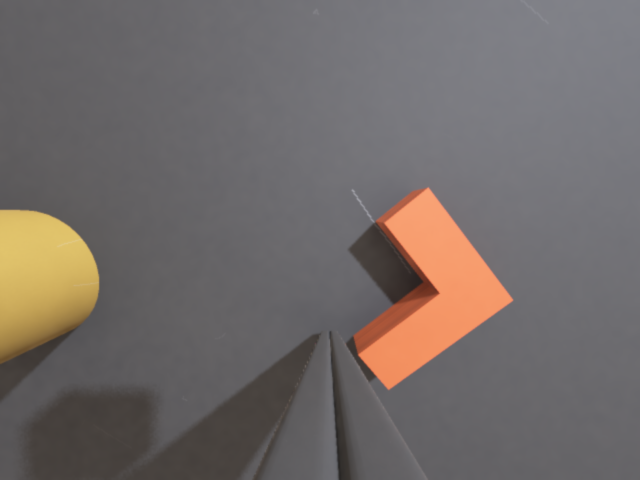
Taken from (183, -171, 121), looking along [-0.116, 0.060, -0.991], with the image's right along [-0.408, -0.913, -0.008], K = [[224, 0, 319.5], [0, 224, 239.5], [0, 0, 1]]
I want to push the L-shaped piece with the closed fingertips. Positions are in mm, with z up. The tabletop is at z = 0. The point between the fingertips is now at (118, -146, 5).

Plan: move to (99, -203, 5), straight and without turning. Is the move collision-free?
No

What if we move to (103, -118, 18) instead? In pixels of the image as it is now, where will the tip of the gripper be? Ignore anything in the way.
(292, 396)
